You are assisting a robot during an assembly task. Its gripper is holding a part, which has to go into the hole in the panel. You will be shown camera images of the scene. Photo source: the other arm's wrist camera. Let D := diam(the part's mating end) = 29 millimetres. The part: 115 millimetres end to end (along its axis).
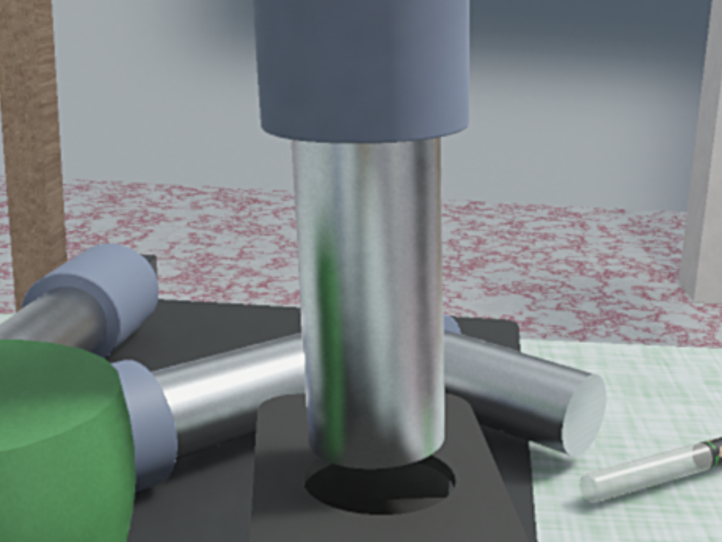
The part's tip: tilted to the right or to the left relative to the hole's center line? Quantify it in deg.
right, 3°
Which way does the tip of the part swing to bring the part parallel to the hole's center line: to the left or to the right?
left
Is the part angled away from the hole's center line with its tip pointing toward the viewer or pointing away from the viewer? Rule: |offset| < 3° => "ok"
ok
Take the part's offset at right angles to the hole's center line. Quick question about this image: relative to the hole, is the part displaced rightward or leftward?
It's displaced leftward.
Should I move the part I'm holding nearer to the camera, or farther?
I should move it nearer.
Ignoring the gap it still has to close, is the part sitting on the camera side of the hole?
No
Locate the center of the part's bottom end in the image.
(376, 436)
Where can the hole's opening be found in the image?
(379, 477)
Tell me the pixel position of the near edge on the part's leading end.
(375, 468)
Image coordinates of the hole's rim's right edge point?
(455, 478)
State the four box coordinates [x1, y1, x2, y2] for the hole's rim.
[303, 445, 455, 515]
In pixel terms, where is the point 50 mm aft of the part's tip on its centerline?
(369, 208)
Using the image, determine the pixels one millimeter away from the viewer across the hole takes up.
2.1
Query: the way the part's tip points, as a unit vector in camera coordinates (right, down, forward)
[0.00, 0.95, 0.32]
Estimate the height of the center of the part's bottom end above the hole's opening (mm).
9 mm
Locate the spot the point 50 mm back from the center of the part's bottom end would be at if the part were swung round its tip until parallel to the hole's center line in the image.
(384, 207)
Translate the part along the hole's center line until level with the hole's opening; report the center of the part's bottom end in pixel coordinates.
(375, 473)
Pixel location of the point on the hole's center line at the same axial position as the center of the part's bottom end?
(381, 440)
